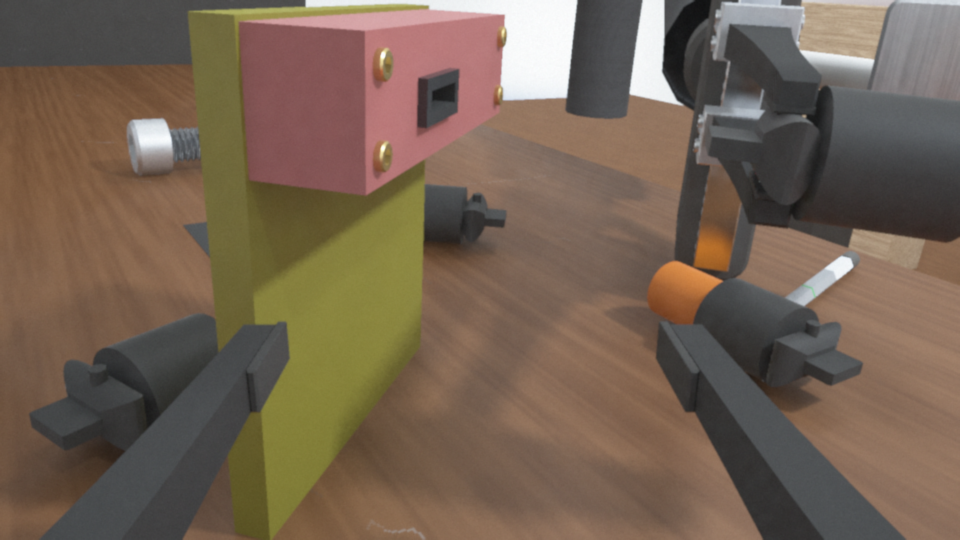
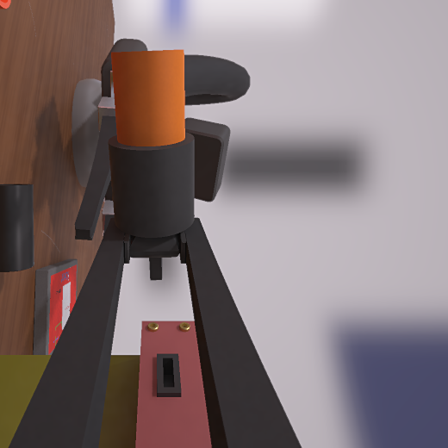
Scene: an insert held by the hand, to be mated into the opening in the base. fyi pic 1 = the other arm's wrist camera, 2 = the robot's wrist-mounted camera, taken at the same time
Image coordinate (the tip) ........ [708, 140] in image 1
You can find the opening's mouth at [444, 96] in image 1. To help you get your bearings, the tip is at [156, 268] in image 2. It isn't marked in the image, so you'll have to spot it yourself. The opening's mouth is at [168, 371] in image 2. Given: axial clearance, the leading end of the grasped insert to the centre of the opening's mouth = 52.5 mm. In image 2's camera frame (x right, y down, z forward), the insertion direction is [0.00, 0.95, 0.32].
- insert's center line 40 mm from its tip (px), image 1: [928, 169]
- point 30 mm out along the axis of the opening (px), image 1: [592, 110]
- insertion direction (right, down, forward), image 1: [-0.96, -0.15, 0.24]
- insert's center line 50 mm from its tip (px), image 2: [150, 121]
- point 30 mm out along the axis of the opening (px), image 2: [169, 309]
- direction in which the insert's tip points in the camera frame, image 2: [0.04, 0.94, 0.34]
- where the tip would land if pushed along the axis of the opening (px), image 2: [156, 388]
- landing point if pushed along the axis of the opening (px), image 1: [454, 114]

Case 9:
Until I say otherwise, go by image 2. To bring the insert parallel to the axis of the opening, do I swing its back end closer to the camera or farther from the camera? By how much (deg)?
farther, 1°

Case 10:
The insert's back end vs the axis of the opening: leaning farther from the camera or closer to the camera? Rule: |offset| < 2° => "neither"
neither

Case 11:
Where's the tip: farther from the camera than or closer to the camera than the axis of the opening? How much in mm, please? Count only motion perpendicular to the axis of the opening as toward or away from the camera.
closer, 8.2 mm

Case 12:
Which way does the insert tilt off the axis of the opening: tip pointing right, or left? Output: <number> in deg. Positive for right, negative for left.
2

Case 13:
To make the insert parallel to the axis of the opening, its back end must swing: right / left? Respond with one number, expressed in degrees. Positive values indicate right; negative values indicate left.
2

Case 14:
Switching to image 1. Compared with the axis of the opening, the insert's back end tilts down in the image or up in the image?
down

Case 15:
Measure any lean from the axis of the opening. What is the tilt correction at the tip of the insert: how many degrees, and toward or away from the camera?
2° away from the camera
